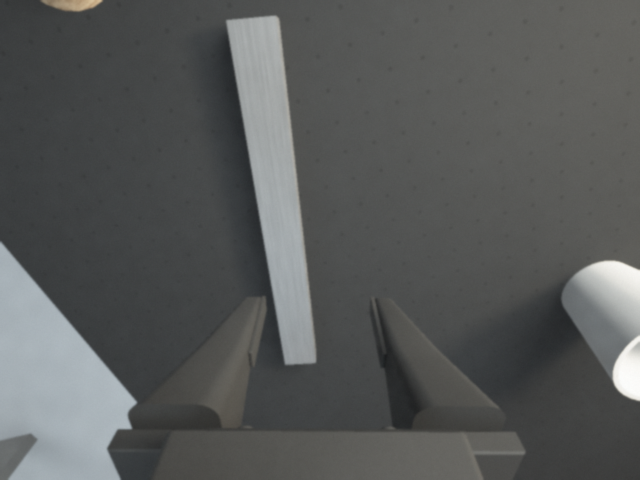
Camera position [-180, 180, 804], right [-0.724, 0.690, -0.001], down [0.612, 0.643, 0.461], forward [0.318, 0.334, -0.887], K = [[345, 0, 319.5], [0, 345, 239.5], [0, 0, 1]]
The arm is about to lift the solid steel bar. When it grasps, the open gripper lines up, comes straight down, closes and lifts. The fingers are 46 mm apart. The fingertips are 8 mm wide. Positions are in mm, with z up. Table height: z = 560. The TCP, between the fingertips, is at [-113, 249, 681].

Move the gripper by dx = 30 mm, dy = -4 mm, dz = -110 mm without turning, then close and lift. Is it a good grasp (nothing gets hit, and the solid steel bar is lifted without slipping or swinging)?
Yes.
